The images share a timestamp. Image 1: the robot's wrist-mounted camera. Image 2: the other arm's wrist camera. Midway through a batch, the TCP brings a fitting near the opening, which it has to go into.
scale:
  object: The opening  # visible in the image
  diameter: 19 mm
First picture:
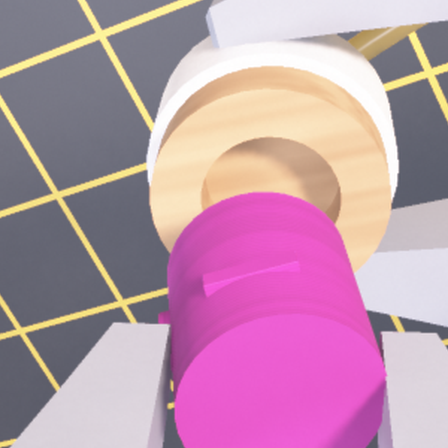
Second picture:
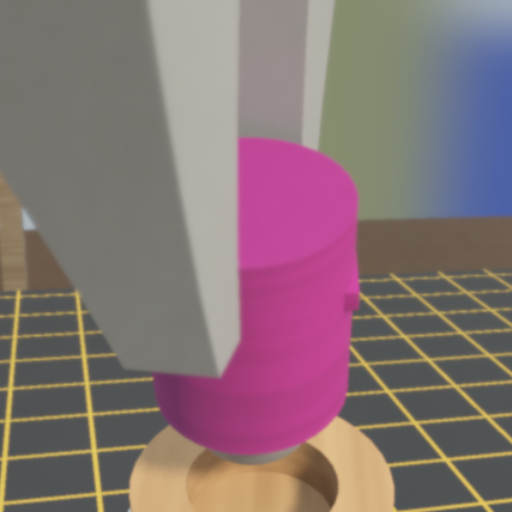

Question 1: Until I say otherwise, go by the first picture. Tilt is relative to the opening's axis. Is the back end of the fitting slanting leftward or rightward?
It slants rightward.
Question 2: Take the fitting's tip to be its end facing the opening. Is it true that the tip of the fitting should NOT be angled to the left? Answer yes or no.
yes
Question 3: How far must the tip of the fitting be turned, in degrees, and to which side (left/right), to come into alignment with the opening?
8 degrees, right
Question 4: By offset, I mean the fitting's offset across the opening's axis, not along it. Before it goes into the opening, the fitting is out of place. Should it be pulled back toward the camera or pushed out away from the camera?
Pulled back
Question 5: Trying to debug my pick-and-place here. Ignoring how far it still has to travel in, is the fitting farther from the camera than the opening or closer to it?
Farther
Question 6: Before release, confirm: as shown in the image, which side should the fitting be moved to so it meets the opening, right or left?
Right
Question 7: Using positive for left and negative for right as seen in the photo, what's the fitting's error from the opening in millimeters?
+2.1 mm
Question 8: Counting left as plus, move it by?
-2.1 mm
